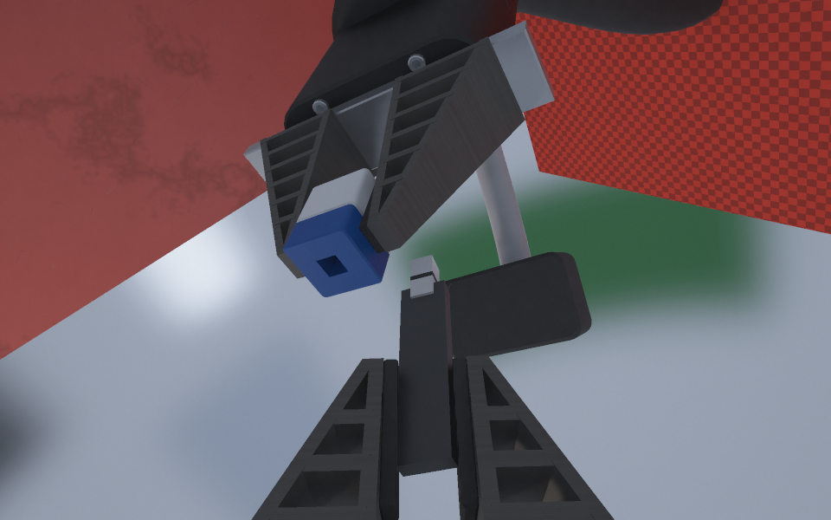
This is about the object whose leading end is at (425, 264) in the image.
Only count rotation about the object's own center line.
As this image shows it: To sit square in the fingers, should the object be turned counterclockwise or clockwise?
clockwise

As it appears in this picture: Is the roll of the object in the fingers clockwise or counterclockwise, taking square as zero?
counterclockwise

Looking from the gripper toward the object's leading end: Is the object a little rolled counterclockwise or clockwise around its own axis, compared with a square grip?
counterclockwise
